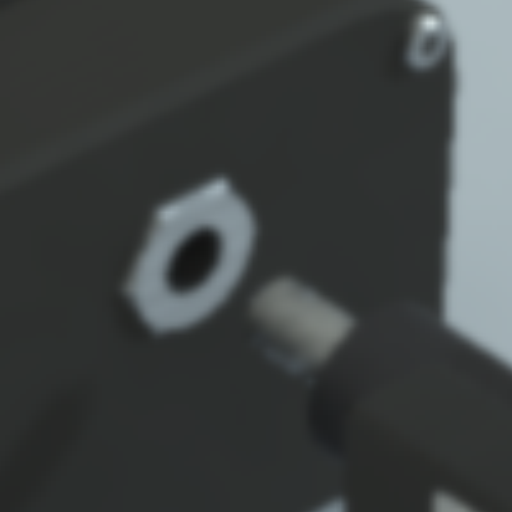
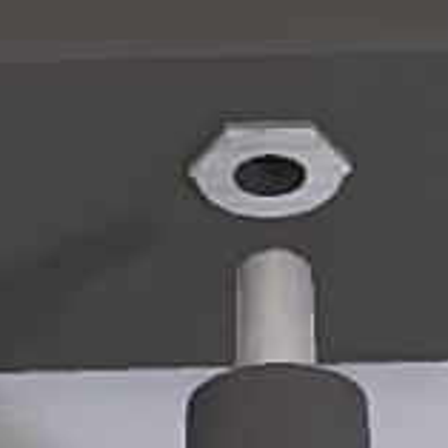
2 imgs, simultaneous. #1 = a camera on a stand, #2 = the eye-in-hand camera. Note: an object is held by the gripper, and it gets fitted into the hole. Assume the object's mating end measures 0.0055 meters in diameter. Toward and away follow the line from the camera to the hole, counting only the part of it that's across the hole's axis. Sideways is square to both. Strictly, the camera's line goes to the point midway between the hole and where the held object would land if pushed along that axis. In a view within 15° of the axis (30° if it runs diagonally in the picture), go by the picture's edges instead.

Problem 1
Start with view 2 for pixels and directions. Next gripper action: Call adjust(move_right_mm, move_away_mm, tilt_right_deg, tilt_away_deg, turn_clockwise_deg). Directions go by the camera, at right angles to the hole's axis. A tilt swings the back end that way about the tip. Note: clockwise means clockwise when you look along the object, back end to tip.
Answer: adjust(-0.1, 0.0, 0, 0, 0)
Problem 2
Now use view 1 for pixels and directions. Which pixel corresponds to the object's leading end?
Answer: (265, 307)
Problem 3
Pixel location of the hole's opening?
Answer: (194, 260)
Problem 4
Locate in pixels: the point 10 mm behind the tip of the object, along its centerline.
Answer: (363, 373)
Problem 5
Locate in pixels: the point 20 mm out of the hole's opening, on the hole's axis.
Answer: (386, 390)
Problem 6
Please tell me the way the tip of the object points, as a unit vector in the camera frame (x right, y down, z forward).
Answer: [-0.57, -0.41, 0.72]
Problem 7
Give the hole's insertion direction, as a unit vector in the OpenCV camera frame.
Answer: [-0.57, -0.41, 0.72]
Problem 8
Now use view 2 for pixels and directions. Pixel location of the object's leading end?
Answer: (273, 263)
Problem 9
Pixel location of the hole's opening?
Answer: (269, 175)
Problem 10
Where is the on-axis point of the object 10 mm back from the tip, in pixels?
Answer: (276, 393)
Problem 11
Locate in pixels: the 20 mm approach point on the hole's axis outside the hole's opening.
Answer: (276, 429)
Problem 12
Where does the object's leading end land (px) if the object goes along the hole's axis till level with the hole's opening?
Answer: (271, 175)
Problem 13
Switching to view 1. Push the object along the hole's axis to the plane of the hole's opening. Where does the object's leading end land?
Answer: (195, 259)
